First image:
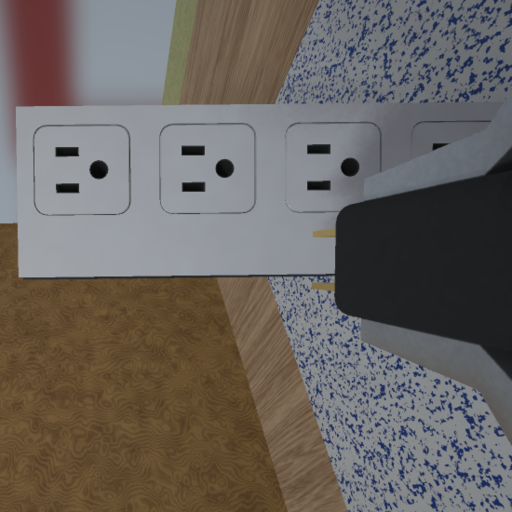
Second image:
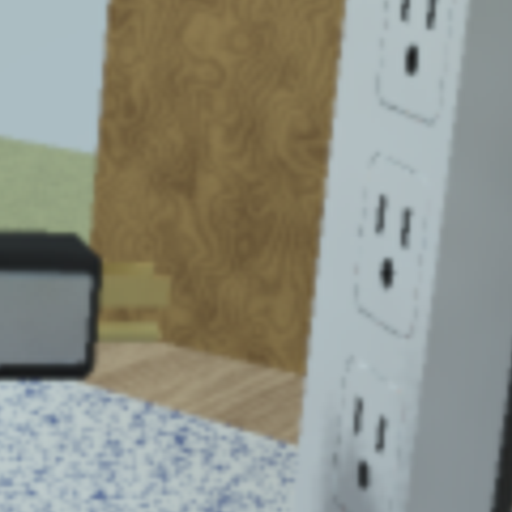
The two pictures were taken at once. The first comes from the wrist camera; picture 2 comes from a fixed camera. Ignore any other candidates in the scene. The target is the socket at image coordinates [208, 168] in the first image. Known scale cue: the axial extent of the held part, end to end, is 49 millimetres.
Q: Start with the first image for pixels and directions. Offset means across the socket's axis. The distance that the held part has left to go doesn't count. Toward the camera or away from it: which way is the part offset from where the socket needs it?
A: Away
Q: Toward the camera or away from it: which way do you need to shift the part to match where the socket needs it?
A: Toward
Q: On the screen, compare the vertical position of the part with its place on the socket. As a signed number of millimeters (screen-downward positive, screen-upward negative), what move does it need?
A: -37.0 mm
